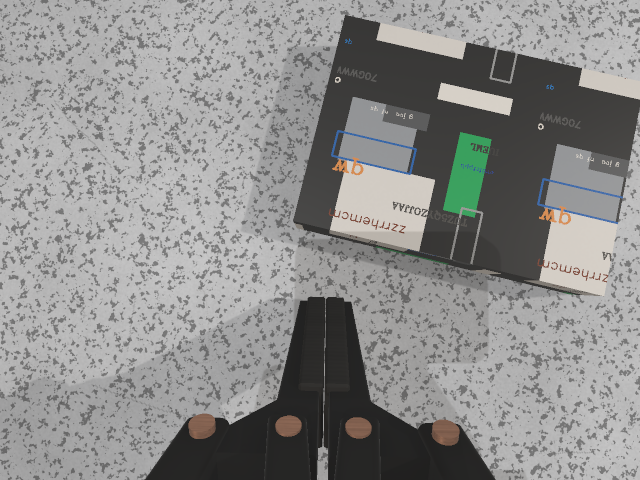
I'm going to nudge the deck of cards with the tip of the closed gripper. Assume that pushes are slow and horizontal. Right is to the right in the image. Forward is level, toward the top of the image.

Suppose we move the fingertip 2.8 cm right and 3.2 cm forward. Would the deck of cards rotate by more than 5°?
No.
